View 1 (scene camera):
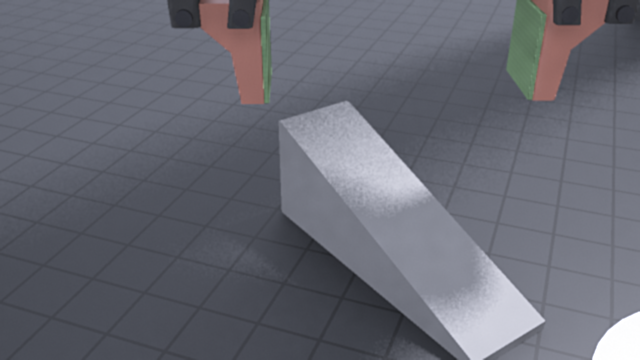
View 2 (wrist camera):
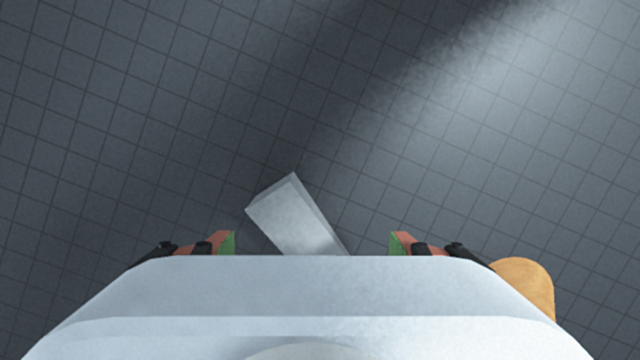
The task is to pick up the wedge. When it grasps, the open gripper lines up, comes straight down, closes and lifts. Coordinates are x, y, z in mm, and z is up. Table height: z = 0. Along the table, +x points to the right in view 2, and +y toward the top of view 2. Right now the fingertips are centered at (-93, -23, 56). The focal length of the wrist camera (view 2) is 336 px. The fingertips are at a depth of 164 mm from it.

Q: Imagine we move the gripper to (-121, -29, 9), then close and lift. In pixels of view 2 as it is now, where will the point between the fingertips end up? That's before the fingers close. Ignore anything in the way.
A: (268, 233)

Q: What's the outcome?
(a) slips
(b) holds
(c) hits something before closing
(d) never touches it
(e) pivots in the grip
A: c
